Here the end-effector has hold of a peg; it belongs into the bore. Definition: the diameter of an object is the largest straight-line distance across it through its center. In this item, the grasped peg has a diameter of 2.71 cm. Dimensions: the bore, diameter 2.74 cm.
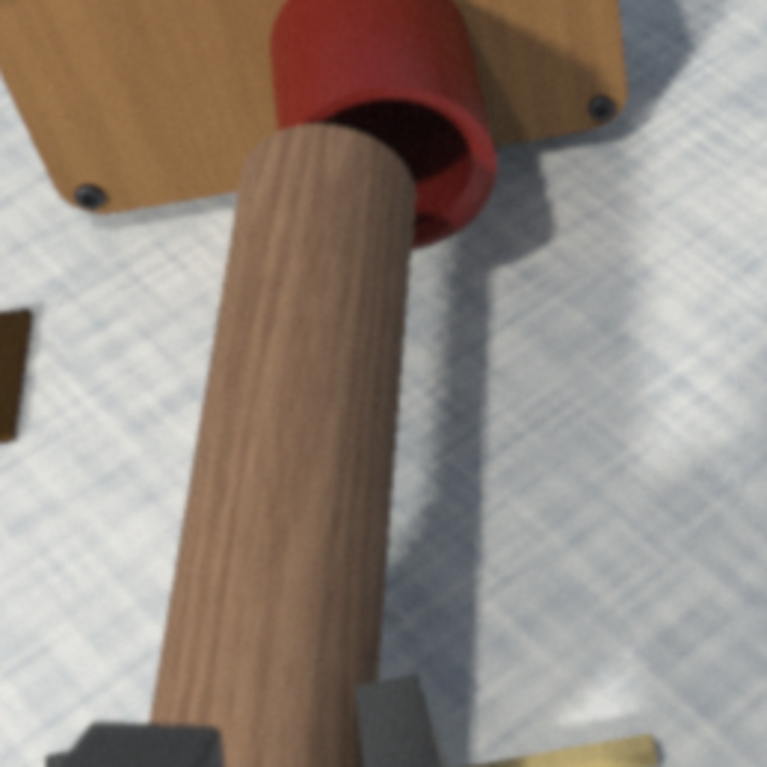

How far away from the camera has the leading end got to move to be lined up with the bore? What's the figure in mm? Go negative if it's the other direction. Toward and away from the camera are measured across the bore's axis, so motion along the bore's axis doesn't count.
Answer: 4
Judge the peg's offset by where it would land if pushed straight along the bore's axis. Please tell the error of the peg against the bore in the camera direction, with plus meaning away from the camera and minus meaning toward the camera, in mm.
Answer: -4 mm
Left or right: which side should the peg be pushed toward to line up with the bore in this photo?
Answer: right
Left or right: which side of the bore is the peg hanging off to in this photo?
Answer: left
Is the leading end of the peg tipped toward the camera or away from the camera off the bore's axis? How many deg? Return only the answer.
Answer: toward, 2°
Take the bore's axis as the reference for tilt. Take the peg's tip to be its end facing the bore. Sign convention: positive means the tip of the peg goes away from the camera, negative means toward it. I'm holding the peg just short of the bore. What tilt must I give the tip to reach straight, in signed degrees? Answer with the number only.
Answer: 2
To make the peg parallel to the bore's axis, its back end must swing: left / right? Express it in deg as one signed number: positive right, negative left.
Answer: 9
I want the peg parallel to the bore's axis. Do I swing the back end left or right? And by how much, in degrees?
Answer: right, 9°
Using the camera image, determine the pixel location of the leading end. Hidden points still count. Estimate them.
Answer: (330, 182)
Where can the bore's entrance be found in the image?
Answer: (391, 174)
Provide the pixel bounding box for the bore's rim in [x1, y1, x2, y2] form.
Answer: [306, 106, 474, 236]
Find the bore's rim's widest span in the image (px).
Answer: 168 px
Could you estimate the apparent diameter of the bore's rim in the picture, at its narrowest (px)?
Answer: 130 px
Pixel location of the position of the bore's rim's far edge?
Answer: (398, 236)
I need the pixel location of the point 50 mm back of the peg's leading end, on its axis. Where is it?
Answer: (300, 424)
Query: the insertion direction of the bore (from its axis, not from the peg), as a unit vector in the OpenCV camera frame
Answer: [-0.22, -0.78, 0.59]
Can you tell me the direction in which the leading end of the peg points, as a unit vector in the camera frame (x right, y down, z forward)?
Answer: [-0.06, -0.81, 0.59]
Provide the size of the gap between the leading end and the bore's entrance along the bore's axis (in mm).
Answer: 6 mm
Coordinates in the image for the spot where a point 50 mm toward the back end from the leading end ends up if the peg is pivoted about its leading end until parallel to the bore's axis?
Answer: (358, 413)
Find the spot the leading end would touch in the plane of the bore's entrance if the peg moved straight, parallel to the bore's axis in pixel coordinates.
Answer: (327, 159)
